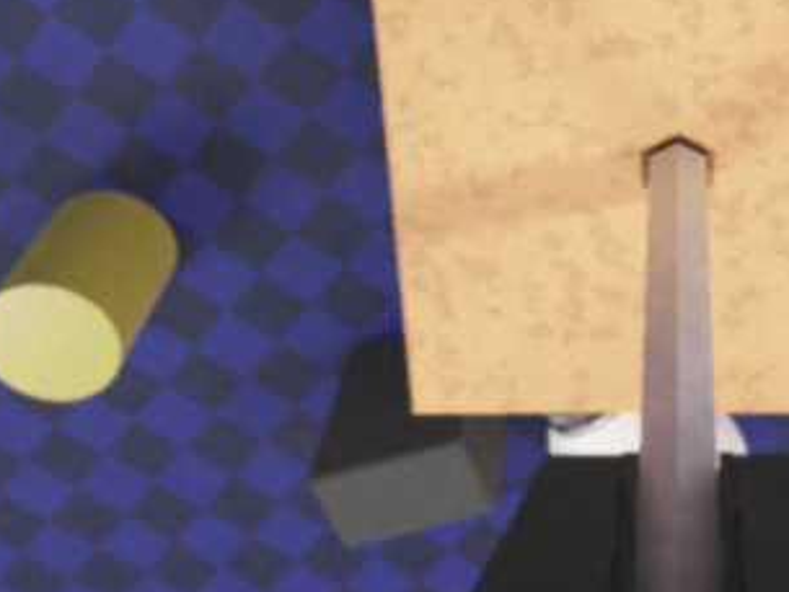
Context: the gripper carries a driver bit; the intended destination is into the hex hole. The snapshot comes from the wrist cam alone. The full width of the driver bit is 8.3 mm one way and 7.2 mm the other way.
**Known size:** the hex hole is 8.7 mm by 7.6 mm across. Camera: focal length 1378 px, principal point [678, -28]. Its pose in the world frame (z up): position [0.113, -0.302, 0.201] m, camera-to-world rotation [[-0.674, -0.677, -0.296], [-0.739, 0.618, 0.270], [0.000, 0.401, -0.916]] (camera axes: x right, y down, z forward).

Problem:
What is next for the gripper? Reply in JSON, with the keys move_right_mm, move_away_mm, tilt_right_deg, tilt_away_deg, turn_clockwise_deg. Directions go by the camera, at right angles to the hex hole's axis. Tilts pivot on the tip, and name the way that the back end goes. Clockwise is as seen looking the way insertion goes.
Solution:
{"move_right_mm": 0.0, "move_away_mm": 0.0, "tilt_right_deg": 0, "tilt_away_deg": 0, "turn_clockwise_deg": 0}

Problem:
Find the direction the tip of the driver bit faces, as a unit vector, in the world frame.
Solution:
[0.00, 0.00, -1.00]

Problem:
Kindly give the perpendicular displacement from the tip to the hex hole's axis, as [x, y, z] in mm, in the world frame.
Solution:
[0.0, 0.0, 0.0]

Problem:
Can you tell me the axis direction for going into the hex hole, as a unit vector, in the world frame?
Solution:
[0.00, 0.00, -1.00]

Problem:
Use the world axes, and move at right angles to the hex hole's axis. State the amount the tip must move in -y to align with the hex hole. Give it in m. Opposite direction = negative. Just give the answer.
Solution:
0.0000
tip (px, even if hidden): [677, 168]
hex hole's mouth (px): [677, 168]
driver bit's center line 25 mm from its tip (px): [677, 287]
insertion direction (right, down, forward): [0.00, -0.40, 0.92]
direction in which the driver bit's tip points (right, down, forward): [0.00, -0.40, 0.92]
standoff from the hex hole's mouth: 0.0002 m
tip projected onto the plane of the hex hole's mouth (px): [677, 168]
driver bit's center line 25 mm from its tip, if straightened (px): [677, 287]
